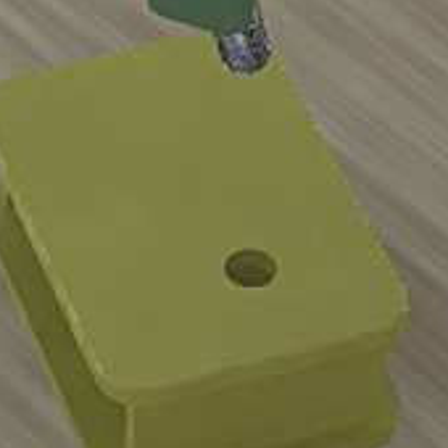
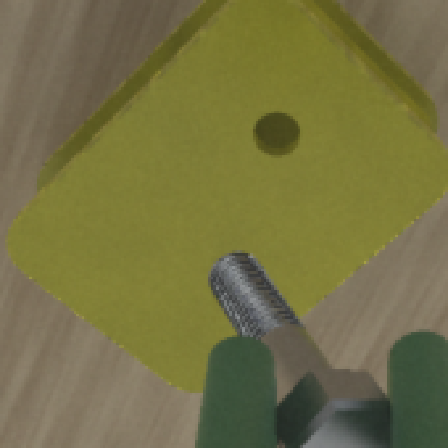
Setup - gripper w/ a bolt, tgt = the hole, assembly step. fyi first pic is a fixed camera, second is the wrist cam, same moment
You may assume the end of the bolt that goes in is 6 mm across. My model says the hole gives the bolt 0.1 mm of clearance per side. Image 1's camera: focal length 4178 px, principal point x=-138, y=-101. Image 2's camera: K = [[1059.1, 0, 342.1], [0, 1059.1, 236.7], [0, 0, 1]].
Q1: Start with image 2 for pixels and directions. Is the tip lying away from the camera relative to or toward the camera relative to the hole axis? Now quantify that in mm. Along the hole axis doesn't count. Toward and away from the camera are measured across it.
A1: 3.6 mm away
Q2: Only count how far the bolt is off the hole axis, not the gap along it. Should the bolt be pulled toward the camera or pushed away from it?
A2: pulled
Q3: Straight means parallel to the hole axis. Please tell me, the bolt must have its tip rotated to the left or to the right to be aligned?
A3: To the right.
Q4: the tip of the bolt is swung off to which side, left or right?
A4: left
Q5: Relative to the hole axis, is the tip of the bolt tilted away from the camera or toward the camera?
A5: Away
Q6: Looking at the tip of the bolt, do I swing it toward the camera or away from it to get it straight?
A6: Toward
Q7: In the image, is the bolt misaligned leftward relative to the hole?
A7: Yes
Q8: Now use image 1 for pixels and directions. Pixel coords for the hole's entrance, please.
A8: x=250, y=268
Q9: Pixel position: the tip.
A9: x=245, y=53
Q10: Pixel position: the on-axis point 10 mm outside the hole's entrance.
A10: x=252, y=209
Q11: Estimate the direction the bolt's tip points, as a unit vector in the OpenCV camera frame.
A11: [0.20, 0.47, 0.86]
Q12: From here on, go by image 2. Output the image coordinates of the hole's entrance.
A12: x=276, y=134
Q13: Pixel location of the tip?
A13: x=234, y=275
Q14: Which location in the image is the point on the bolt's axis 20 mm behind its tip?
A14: x=300, y=377
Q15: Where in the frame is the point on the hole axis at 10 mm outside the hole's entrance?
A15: x=274, y=166
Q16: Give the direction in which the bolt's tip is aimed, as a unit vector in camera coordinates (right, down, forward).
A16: [-0.38, -0.43, 0.82]
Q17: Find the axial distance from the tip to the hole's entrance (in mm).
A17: 30.9
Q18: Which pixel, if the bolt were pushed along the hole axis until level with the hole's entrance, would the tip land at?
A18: x=249, y=156
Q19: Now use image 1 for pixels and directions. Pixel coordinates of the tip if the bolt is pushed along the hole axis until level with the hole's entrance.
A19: x=238, y=239
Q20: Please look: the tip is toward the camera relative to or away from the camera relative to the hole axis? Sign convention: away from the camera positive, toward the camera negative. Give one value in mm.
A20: 4.6
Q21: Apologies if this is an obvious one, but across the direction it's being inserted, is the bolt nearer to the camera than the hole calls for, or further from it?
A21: further
